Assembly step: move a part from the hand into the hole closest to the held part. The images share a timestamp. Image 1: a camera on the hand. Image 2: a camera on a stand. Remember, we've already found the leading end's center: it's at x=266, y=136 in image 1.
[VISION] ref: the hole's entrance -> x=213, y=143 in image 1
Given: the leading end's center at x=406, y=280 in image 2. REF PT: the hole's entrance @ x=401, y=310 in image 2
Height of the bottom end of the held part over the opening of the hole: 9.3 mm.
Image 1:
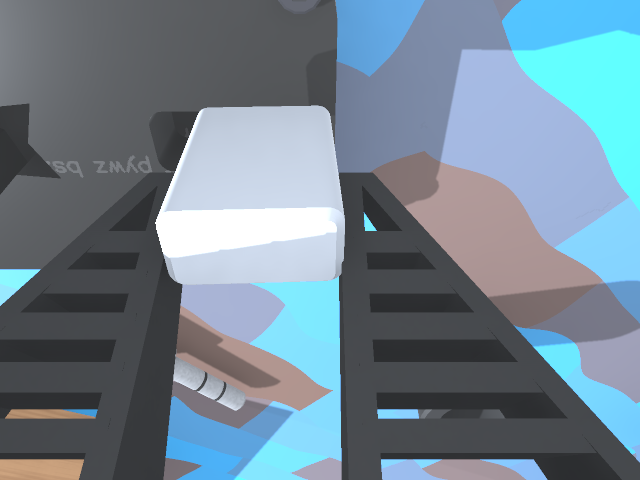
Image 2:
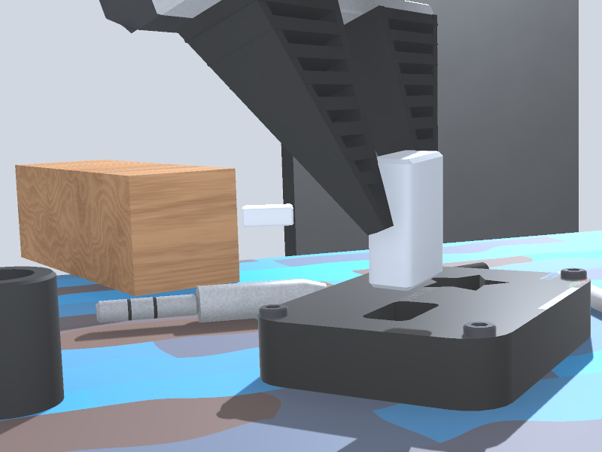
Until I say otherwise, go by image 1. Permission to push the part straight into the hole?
No. Tilt the part's tail end 3 deg farther from the camera, pivoting on its leading end. Shift the part 8 mm left and 9 mm farther from the camera. Then guide it straight in.
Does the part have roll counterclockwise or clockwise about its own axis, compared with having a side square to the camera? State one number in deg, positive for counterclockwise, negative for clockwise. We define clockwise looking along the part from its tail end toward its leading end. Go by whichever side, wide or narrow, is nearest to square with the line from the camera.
10
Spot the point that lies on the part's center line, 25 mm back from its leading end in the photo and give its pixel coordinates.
x=255, y=237
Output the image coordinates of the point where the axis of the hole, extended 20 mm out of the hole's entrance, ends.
x=189, y=212
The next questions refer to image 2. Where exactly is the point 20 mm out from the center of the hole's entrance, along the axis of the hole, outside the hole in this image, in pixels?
x=399, y=225
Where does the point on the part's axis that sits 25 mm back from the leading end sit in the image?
x=406, y=167
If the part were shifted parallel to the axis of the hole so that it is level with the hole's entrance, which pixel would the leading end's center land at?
x=407, y=321
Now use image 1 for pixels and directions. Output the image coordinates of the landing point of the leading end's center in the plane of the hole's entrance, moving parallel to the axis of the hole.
x=270, y=109
